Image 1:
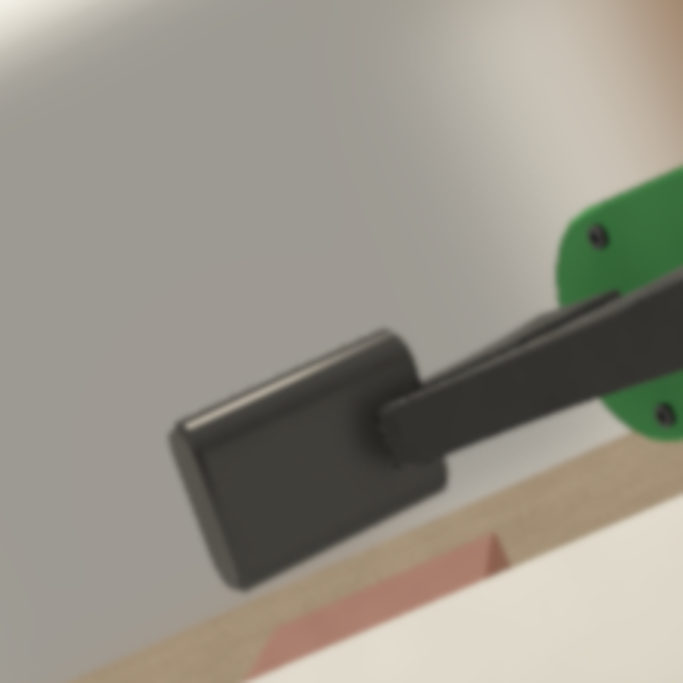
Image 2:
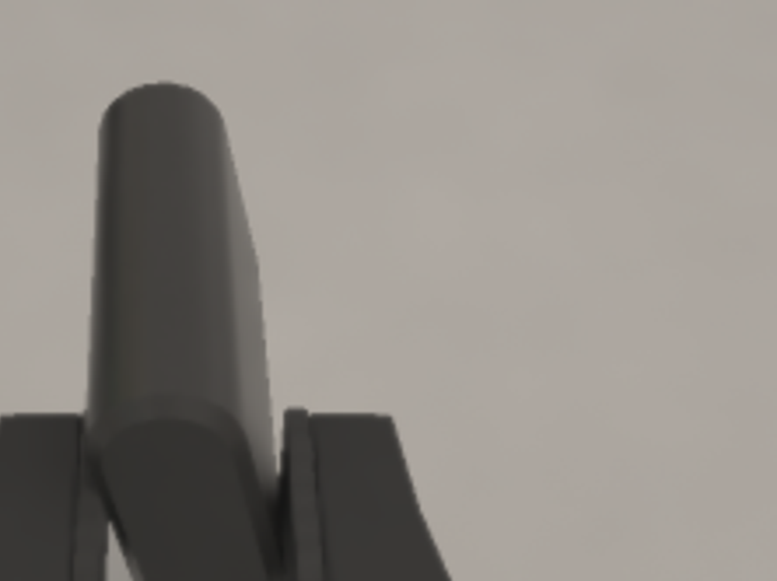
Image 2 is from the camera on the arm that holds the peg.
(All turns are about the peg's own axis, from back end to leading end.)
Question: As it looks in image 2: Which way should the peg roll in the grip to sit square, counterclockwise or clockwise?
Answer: Clockwise
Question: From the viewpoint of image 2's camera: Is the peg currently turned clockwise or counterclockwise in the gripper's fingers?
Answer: Counterclockwise
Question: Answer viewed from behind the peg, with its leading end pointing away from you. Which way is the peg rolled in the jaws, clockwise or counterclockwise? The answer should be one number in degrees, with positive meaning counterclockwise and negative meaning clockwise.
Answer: 12
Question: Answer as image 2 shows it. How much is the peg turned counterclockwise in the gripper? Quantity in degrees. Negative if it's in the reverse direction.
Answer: 12
